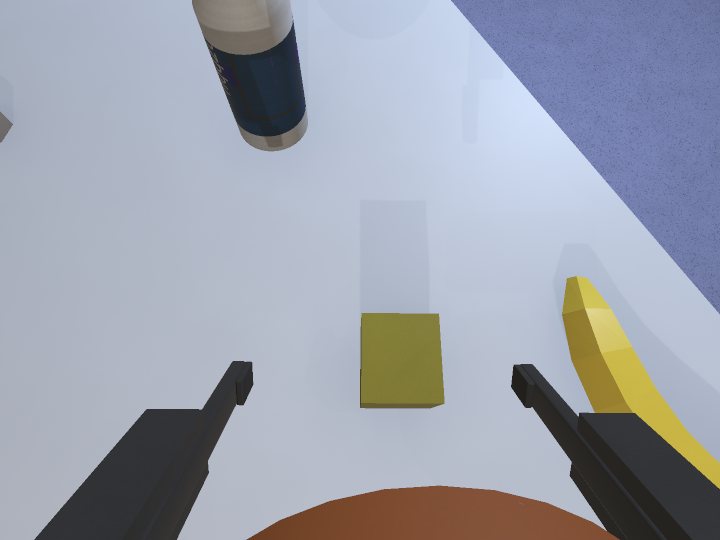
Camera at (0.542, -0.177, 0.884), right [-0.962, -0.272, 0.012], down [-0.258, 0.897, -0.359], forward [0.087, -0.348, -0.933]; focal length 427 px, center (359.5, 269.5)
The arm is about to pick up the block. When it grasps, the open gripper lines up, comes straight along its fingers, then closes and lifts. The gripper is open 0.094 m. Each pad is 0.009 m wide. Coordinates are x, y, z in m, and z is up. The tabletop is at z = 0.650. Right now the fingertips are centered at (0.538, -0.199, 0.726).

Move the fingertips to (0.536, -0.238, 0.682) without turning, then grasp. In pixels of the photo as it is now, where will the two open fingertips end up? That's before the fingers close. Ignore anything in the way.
(304, 308) and (496, 310)

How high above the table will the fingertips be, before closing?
0.032 m

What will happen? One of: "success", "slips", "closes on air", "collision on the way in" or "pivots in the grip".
success

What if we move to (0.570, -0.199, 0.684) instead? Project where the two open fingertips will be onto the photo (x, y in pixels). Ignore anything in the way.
(207, 365) and (412, 367)

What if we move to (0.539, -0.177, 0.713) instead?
(235, 432) and (487, 434)

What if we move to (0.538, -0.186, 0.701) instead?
(255, 412) and (486, 414)

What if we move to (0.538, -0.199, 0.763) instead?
(223, 355) and (557, 358)
